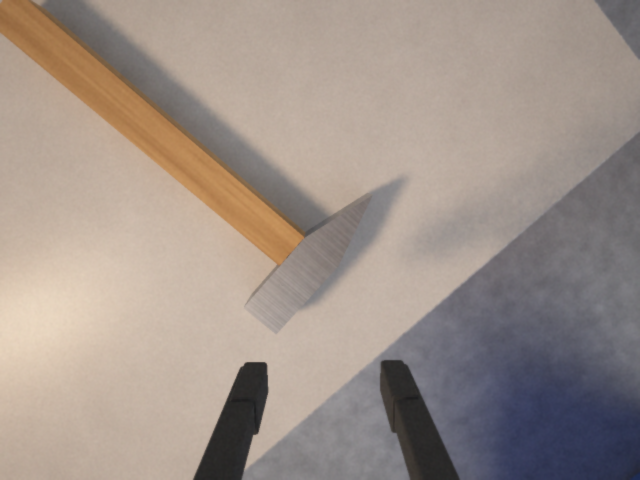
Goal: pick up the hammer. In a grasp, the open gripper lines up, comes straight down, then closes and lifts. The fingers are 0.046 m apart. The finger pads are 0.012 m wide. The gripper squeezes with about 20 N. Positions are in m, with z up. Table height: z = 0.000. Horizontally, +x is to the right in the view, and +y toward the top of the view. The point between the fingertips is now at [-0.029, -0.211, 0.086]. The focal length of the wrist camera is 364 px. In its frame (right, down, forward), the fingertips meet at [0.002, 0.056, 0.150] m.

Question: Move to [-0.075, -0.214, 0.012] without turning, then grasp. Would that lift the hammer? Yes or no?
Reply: No
